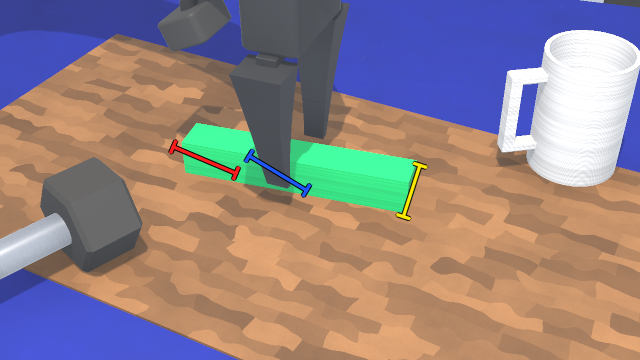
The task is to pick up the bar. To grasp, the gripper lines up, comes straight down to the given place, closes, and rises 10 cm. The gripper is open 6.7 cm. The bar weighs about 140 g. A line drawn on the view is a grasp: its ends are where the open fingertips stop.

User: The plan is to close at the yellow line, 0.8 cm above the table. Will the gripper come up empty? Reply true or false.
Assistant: false

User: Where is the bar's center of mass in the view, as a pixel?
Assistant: (297, 166)
